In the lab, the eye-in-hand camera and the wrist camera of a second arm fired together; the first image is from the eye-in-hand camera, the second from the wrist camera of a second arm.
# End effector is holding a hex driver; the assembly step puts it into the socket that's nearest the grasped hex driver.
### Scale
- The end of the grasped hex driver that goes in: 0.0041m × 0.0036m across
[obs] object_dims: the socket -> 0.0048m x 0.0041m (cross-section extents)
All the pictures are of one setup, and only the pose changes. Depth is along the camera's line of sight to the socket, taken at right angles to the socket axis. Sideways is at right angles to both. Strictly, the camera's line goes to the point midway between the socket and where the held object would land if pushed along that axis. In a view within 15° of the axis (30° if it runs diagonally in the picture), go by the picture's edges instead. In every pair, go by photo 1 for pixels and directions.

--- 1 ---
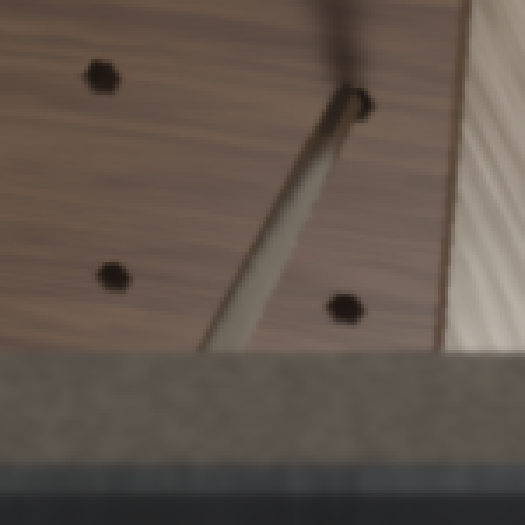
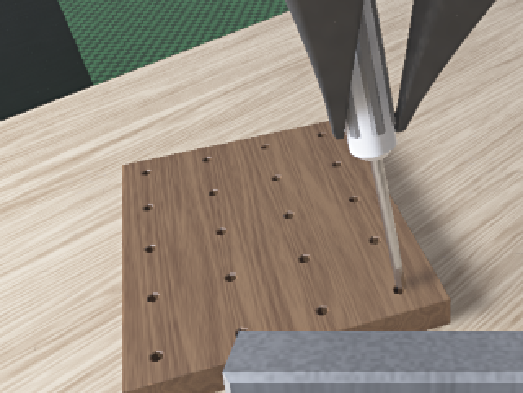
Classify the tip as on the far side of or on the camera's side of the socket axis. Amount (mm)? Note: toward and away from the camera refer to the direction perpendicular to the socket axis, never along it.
1 mm to the camera's side

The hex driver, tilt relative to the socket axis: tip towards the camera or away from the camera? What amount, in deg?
6° towards

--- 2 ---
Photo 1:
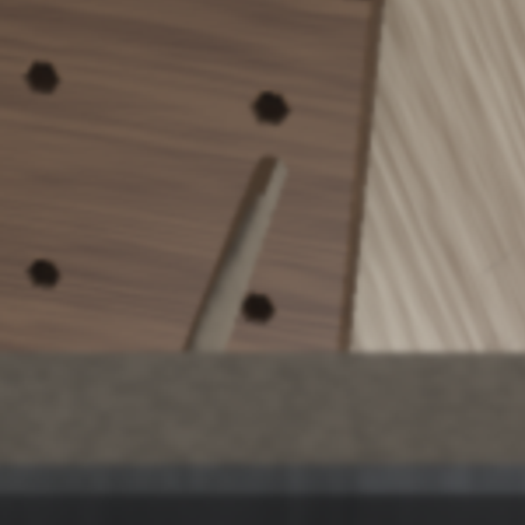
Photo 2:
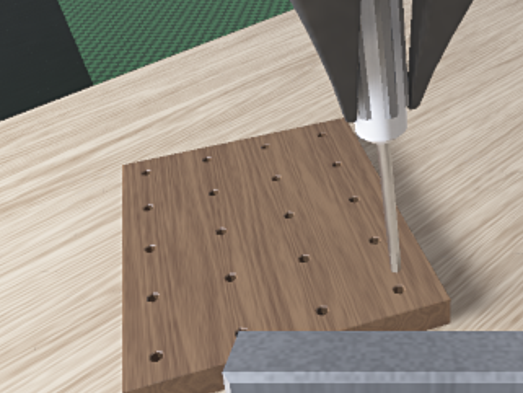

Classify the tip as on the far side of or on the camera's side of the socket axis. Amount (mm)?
1 mm to the far side

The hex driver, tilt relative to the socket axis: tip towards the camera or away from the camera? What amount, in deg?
2° towards

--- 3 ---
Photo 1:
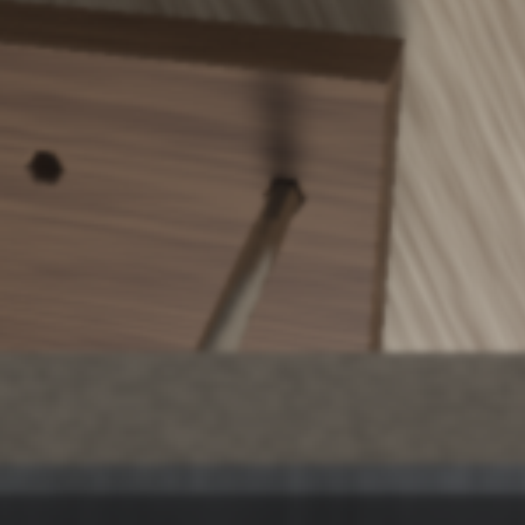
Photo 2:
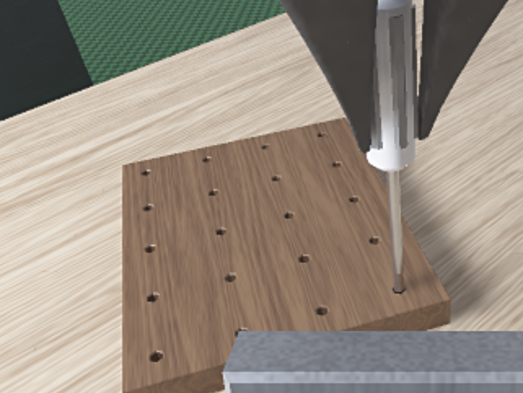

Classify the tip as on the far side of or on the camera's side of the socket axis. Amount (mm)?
0 mm

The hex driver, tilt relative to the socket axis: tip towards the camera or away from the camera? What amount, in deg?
0°

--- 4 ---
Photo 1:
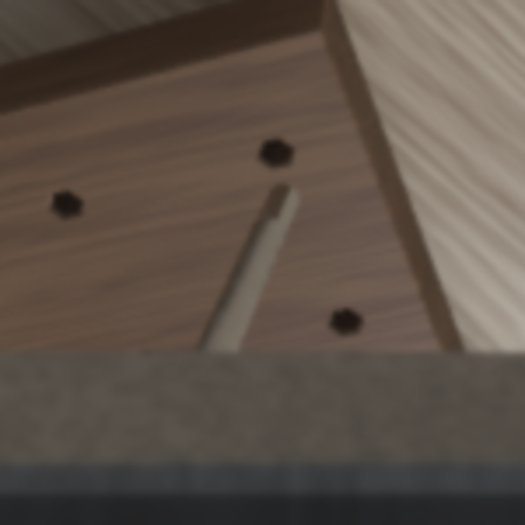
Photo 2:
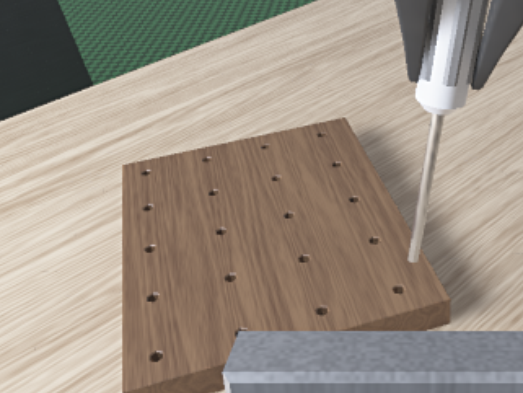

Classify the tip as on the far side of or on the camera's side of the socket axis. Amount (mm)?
6 mm to the camera's side

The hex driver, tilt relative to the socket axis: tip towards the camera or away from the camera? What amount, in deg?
9° away
